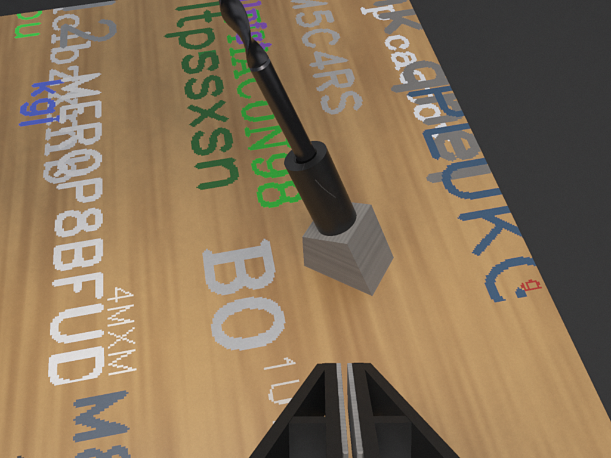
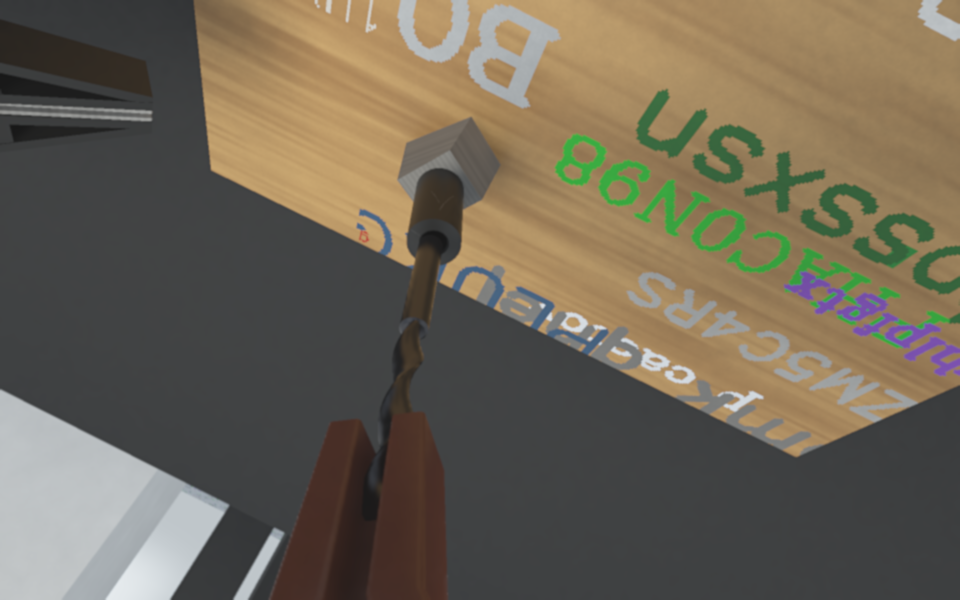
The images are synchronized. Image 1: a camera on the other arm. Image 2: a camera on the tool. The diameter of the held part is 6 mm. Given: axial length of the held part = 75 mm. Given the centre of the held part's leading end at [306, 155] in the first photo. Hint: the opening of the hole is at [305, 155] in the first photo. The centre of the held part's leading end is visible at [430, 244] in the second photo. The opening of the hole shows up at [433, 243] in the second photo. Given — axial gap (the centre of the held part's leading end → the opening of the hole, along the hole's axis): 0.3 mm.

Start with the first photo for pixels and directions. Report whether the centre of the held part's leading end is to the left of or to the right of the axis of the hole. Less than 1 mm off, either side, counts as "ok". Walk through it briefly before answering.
Leading end at [306, 155], hole at [305, 155]
Gap along the axis ≈ 0.3 mm
Pushed straight in, it lands at [306, 156]
Its miss has a component of 1.1 px to the right
Scale that way ≈ 3.36 px/mm
Offset = 1.1 / 3.36 = 0.3 mm
Final answer: ok
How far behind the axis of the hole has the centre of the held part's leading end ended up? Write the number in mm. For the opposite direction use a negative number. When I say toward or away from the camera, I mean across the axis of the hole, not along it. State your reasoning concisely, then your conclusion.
The first photo: leading end at [306, 155], hole at [305, 155]
The second photo: leading end at [430, 244], hole at [433, 243]
Let g be the gap along the axis, d the offset away from the first photo's camera, and s the offset to the right in the first photo
s ≈ 0.3 mm
In the first photo it looks -0.2 mm out along the axis: 0.83 g + 0.55 d = -0.2
In the second photo it looks -0.7 mm across the axis (right is positive): 1.0 d - 0.09 s = -0.7
Solving: g = 0.2 mm, d = -0.7 mm
Final answer: -0.7
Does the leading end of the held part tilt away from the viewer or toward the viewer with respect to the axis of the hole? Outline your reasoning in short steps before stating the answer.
If it were straight, the held part would be seen about 57° from end-on
It's seen about 54° from end-on
Its rear end leans 57 - 54 = 3° toward the viewer, so its leading end points away from the viewer
Final answer: away
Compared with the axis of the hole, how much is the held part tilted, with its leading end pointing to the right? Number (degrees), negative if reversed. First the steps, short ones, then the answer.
Leading end at [306, 155]
30 mm back along its center line: [264, 74]
If it were straight, that would be at [265, 71]
The difference has a component of 2.2 px to the left
At about 3.74 px/mm, that's 2.2 / 3.74 = 0.6 mm
Its rear end leans asin(0.6 / 30) = 1° that way, so its leading end points to the right
Final answer: 1
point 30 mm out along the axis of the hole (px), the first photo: [264, 71]
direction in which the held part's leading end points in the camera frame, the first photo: [0.37, 0.65, 0.66]
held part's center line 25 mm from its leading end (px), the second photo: [418, 304]
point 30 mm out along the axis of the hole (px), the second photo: [424, 321]
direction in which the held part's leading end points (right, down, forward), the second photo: [0.04, -0.59, 0.80]
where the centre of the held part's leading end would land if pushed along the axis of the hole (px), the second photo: [431, 243]
